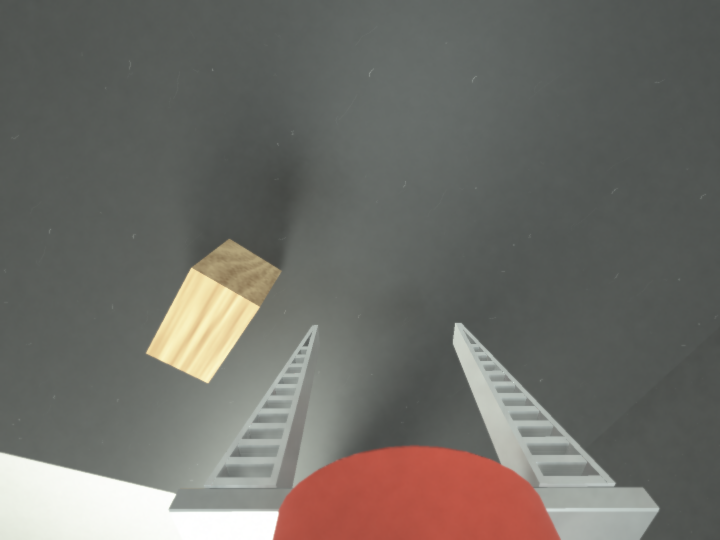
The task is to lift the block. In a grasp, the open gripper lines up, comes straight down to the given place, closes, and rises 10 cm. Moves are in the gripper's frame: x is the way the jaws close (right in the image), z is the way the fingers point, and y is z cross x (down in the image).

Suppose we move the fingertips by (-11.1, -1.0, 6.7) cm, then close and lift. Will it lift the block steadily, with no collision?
Yes

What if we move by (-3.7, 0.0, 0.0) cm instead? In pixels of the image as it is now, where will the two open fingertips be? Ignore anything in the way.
(252, 336) and (385, 334)

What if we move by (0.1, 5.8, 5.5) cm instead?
(335, 351) and (428, 350)
